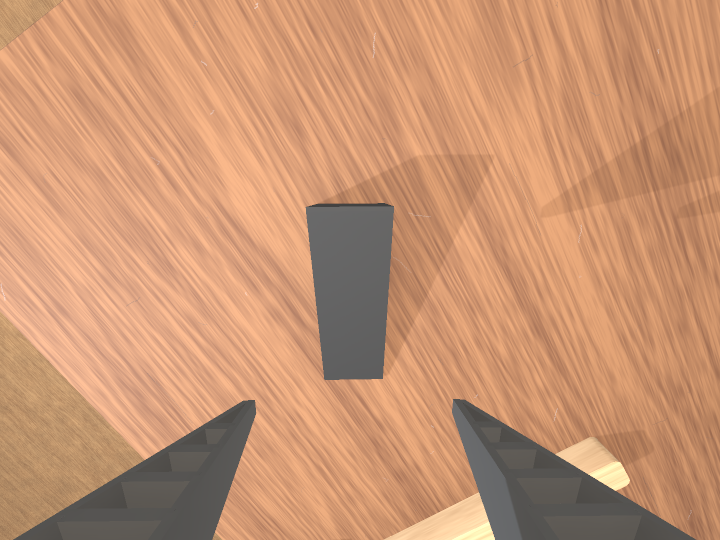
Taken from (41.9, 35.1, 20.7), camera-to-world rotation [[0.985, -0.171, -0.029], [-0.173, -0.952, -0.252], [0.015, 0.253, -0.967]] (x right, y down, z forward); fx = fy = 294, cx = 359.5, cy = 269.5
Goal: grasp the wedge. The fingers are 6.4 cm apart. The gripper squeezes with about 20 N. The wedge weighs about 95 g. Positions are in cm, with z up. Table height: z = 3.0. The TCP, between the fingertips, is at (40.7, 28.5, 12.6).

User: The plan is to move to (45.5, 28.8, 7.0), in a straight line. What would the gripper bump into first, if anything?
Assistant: Nothing
